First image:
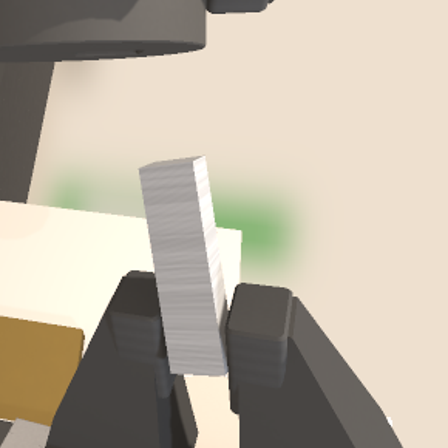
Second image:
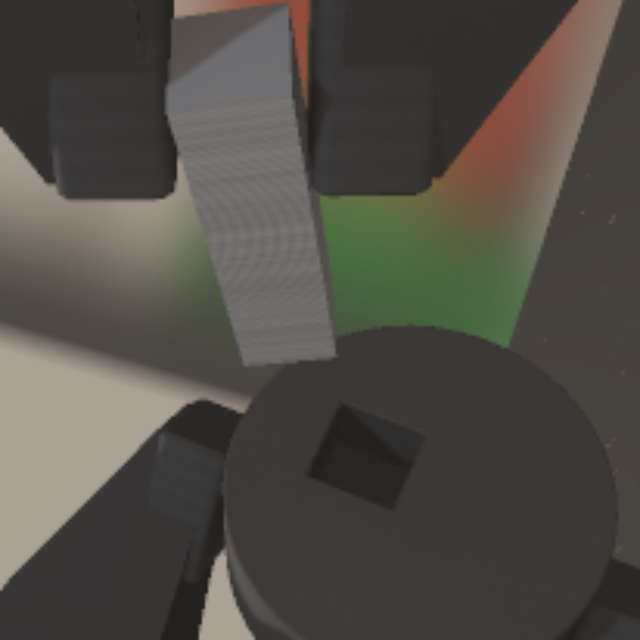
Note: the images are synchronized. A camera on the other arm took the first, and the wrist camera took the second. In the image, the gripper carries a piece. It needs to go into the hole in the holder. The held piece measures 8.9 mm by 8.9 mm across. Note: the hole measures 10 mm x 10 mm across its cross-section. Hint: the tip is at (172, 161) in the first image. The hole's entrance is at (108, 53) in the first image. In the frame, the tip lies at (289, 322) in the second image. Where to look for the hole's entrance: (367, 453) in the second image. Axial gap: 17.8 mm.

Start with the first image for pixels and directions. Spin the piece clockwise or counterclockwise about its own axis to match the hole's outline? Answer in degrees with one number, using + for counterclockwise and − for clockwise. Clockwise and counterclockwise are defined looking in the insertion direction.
-25
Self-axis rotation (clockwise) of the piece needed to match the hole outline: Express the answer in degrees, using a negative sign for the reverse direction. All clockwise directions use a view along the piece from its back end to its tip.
+25
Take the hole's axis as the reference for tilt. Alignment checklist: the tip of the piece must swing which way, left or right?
right
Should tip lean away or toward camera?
toward
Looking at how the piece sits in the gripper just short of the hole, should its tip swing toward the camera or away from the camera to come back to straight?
Its tip should swing 3° toward the camera.
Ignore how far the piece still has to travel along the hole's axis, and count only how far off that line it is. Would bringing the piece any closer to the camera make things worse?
No
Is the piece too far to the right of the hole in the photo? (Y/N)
Y
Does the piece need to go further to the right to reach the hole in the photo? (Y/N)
N
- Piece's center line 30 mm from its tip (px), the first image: (199, 337)
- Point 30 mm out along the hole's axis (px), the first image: (111, 236)
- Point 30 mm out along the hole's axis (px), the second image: (398, 293)
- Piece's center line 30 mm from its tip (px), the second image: (238, 101)
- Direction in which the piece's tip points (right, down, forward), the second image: [0.18, 0.42, 0.89]
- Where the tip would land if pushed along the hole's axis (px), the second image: (284, 412)
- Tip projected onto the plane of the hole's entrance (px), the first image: (171, 51)
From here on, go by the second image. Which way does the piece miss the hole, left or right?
left
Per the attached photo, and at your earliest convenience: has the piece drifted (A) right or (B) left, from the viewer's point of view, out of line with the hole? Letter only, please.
B
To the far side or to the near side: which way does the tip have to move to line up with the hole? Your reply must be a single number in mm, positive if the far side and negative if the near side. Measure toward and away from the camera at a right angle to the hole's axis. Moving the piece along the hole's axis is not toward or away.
-3.9
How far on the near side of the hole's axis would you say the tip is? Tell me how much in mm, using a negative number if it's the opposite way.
-3.9
